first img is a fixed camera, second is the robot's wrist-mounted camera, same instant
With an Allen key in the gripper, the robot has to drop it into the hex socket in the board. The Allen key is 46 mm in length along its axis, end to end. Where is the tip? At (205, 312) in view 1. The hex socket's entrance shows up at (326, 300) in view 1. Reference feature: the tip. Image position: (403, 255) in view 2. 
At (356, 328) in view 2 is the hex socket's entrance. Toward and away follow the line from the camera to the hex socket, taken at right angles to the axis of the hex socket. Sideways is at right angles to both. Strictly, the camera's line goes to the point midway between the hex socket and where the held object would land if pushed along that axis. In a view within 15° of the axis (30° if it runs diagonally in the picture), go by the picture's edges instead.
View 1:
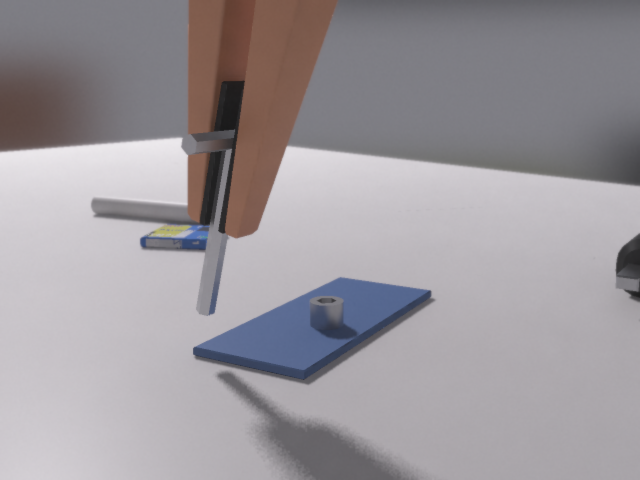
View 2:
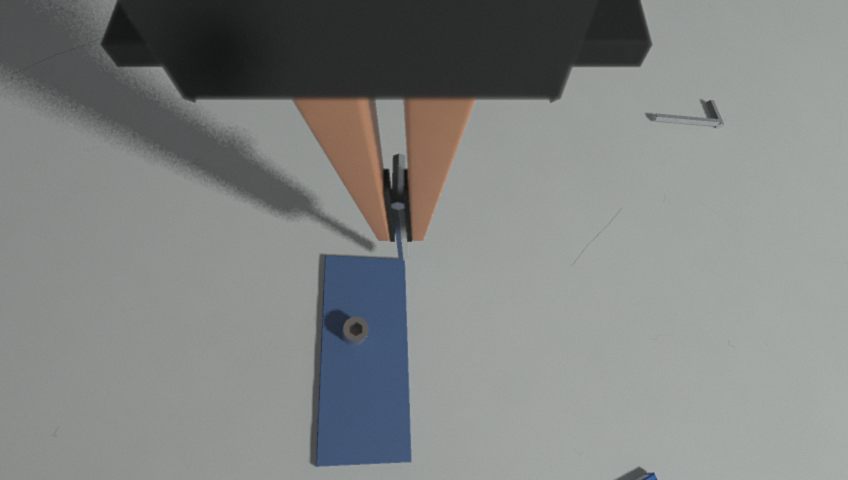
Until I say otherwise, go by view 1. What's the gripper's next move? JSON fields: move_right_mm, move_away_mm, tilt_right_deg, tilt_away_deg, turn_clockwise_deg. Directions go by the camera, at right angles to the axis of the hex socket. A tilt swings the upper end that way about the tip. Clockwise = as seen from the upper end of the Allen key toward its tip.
{"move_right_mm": 31.0, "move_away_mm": 14.0, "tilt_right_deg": -11, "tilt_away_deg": 7, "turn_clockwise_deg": -3}

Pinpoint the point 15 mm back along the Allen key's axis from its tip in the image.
(214, 256)

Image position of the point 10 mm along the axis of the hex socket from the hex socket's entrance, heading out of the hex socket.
(326, 264)

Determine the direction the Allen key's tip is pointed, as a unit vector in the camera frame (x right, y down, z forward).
[-0.20, 0.93, 0.32]

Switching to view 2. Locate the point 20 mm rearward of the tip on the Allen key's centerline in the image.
(401, 233)

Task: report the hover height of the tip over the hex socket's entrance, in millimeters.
2

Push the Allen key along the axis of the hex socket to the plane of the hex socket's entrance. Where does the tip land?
(402, 257)

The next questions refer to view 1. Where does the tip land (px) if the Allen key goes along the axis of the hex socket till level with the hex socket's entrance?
(205, 320)
